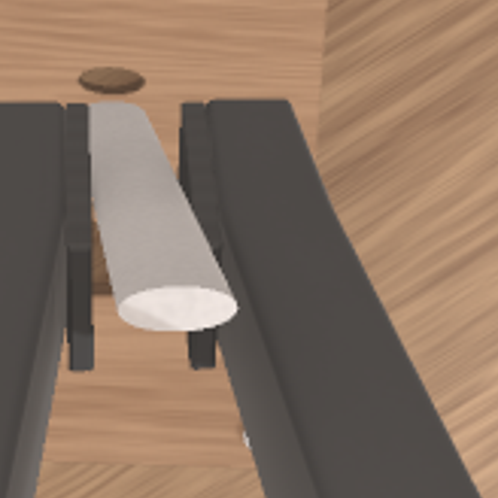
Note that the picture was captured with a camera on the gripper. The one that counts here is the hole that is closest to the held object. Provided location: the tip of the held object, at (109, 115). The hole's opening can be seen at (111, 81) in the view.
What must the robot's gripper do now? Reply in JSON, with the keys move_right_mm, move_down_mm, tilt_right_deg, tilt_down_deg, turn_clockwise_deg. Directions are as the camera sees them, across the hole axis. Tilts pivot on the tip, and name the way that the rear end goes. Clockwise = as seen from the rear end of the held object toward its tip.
{"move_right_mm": 1.4, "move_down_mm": 0.1, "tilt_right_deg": -1, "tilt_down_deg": 0, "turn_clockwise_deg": 3}
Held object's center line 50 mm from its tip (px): (143, 211)
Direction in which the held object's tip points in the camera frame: [-0.03, -0.19, 0.98]
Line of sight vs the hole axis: 9°

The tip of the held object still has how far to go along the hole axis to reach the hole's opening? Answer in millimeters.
Unclear from nearly end-on: roughly 17 to 41 mm. A look from the side would help.
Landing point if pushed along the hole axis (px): (101, 80)
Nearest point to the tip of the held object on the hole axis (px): (120, 116)
